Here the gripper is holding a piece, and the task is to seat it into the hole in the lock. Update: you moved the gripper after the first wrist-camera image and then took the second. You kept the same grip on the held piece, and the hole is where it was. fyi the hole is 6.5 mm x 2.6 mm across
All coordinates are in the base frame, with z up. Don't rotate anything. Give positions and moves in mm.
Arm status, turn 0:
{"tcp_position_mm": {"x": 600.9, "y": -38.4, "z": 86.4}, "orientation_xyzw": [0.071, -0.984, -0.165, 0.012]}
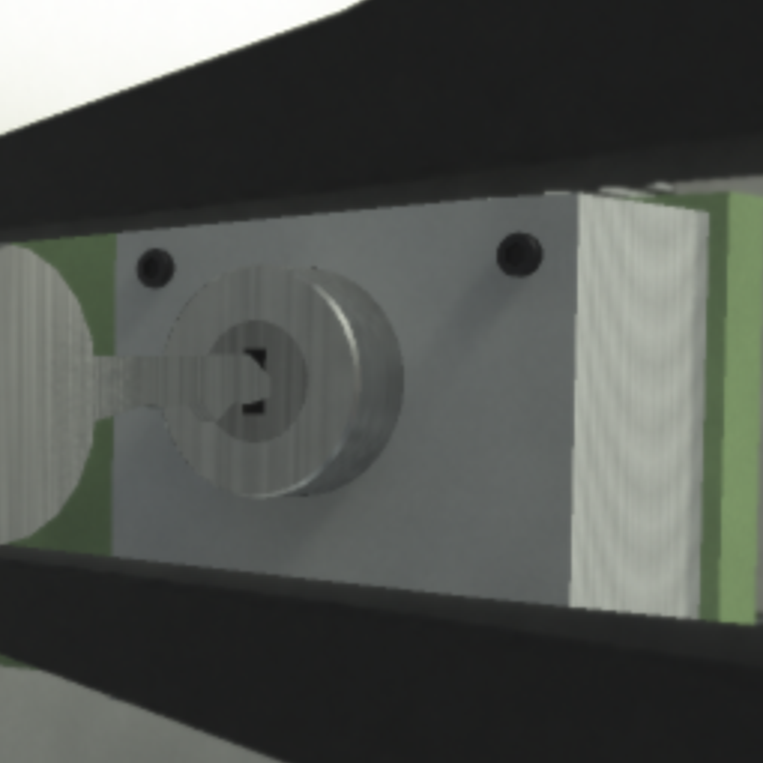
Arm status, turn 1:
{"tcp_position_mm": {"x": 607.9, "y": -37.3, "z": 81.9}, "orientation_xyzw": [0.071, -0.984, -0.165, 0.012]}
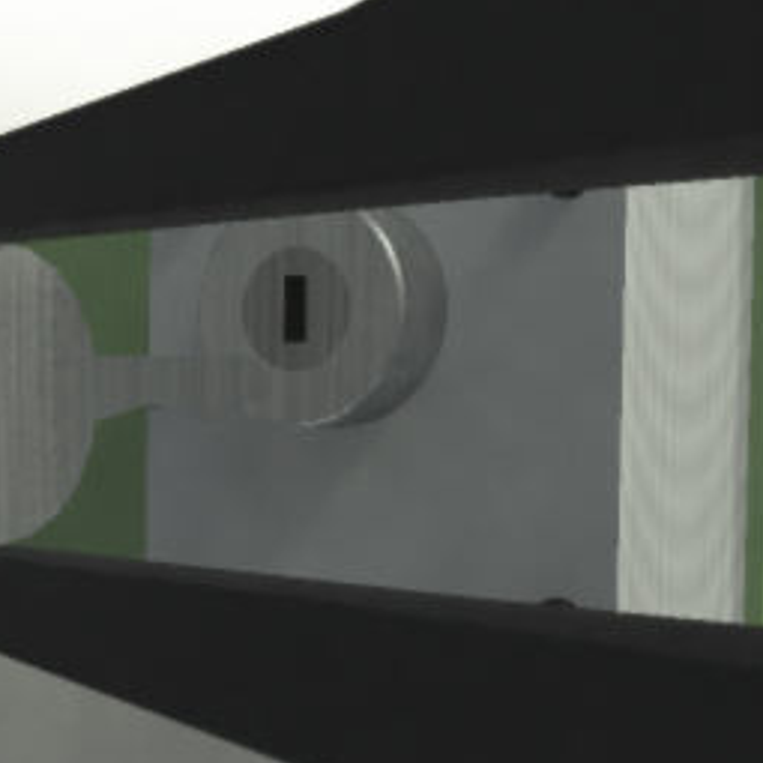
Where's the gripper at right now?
{"x": 607.9, "y": -37.3, "z": 81.9}
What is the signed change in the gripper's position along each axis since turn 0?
{"x": 7.0, "y": 1.1, "z": -4.5}
